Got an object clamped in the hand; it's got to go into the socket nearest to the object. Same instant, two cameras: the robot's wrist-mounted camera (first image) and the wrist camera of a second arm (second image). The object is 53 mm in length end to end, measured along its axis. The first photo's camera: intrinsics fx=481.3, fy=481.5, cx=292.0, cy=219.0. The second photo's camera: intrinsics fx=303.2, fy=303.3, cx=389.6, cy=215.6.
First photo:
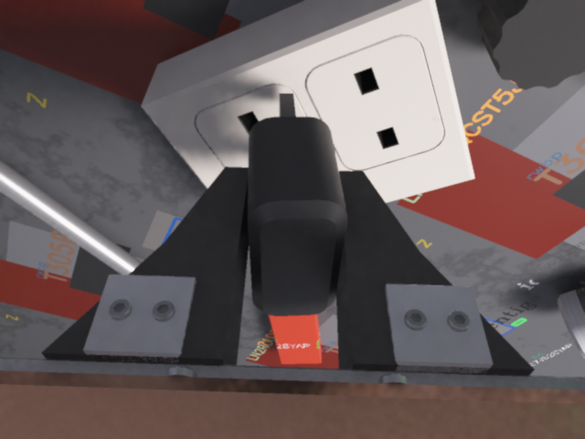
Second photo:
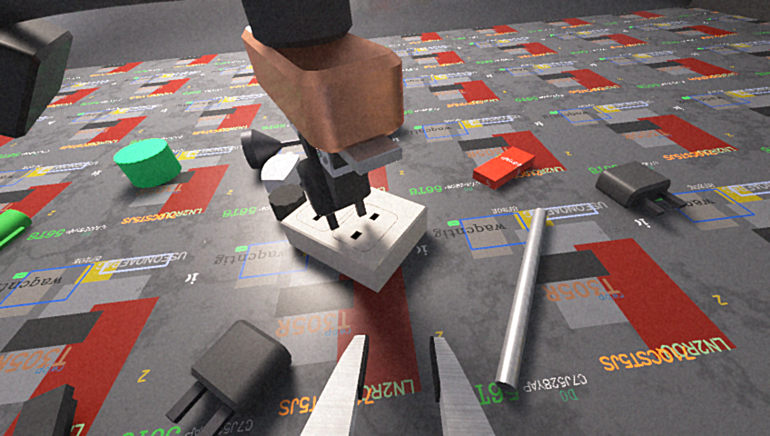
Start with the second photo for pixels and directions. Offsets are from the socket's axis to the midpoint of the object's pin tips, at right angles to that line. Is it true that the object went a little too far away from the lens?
Yes
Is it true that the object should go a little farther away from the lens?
No
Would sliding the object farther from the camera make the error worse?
Yes
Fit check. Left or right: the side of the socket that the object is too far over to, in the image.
Left
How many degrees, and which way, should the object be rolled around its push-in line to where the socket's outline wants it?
25° counterclockwise.
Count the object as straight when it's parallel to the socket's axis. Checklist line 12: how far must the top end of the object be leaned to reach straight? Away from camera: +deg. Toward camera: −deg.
-4°
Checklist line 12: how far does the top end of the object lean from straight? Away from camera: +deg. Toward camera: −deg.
4°
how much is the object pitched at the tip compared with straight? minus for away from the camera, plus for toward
+4°
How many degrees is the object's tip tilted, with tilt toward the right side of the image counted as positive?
4°
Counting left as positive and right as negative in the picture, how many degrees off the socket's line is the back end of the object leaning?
4°
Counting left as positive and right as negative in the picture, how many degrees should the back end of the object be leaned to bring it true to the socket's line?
-4°
